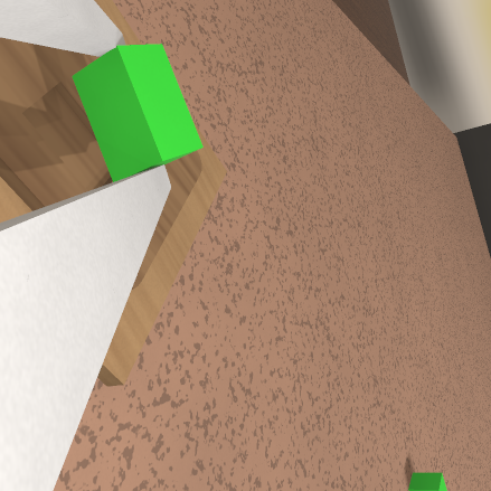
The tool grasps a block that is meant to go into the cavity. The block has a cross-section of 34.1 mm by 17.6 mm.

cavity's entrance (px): (78, 141)
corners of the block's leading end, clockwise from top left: (71, 76), (118, 71), (156, 168), (113, 183)
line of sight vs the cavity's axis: 43°
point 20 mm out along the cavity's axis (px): (124, 124)
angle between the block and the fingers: 60°
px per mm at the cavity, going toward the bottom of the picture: 3.1
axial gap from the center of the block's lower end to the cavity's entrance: 16 mm
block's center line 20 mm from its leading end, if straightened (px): (165, 105)
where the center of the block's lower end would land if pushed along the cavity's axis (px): (79, 138)
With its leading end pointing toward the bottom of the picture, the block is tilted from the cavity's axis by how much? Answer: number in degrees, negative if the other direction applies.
6
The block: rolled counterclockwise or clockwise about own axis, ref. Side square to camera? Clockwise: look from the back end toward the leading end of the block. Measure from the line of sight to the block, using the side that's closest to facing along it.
clockwise
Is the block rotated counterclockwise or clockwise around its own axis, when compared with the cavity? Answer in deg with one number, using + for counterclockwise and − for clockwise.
-27
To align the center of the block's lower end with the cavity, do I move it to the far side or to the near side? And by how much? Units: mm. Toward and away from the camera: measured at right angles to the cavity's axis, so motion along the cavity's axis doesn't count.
near side, 1 mm
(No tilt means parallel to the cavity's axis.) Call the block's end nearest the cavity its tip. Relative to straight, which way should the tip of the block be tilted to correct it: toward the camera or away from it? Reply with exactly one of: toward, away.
toward
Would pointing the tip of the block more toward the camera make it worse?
No
